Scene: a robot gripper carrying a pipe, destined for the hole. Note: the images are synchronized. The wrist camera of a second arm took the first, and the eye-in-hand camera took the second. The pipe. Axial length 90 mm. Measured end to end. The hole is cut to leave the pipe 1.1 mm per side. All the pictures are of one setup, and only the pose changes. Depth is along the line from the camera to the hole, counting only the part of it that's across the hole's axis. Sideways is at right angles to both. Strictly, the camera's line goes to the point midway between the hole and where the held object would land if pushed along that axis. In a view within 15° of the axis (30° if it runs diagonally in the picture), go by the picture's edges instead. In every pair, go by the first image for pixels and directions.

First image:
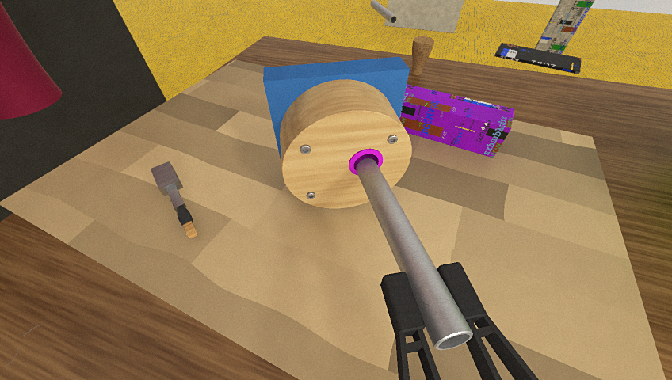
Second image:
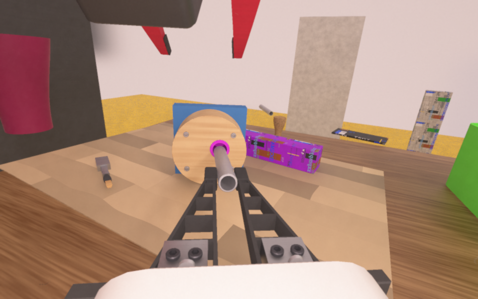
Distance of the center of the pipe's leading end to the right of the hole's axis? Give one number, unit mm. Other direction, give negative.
-0.6
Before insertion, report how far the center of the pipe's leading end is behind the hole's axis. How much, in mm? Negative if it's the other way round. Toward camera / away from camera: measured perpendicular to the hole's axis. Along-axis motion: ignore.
1.7

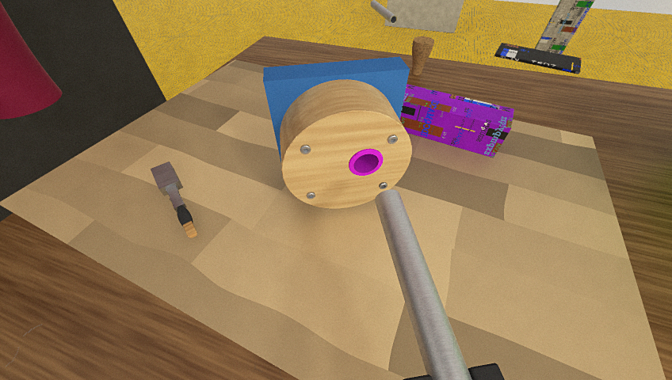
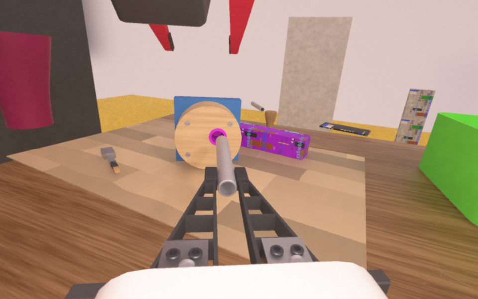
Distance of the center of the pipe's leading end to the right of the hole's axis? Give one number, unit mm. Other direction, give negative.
3.7
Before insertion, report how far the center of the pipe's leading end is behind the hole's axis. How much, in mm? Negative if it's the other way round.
-4.3
